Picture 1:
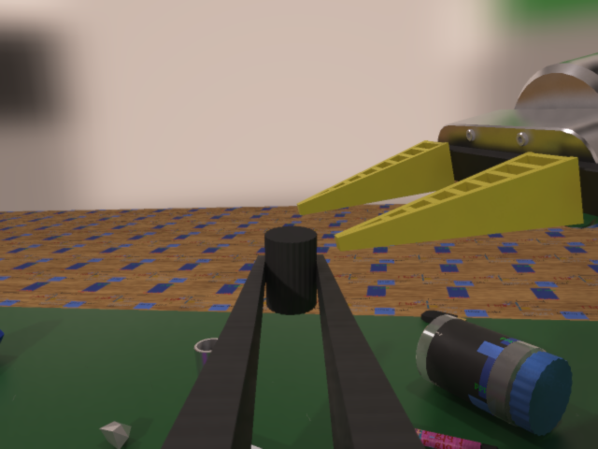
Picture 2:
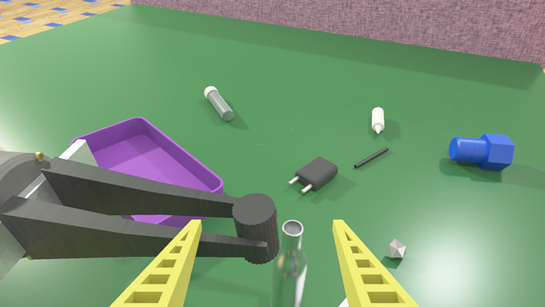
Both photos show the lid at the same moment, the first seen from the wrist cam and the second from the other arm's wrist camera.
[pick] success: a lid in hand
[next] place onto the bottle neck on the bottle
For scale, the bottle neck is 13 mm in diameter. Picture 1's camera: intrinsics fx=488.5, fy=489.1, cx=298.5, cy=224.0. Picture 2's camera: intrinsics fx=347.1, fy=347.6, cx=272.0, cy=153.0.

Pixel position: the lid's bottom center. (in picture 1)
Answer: (291, 303)

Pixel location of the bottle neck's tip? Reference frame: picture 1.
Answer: (209, 344)

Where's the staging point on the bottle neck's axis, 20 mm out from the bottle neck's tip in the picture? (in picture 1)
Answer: (205, 299)

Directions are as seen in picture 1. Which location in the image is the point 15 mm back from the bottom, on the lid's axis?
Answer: (291, 266)

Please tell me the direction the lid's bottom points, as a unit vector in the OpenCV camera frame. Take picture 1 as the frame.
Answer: [0.00, 0.95, 0.31]

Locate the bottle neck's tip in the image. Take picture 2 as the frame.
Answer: (292, 227)

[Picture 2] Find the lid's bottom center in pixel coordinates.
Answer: (260, 247)

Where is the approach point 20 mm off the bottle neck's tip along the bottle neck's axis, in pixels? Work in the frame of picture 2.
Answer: (295, 203)

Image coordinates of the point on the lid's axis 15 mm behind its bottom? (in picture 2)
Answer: (256, 227)

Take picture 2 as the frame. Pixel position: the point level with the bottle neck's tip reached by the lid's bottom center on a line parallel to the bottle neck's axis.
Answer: (260, 273)

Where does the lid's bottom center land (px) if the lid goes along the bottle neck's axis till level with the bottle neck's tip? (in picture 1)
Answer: (294, 353)

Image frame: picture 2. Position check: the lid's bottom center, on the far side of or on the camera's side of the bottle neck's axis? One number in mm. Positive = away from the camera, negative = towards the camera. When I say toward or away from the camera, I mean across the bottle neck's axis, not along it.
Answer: -32.8

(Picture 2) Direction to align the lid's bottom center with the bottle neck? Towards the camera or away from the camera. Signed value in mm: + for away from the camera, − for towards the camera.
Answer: +32.8

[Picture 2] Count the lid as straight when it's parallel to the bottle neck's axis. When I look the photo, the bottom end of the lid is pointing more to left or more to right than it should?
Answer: right

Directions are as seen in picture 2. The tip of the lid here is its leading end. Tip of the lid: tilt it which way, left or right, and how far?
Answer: 6° to the left

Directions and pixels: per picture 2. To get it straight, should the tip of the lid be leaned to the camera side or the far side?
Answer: Lean it 2° to the camera side.

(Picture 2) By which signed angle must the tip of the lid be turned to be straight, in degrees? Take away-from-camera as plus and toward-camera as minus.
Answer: -2°

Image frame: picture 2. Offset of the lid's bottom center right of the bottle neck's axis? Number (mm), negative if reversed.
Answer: -17.0

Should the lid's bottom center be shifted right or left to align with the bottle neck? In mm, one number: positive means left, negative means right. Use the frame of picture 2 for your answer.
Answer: -17.0

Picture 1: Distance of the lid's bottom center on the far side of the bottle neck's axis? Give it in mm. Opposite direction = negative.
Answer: -16.0
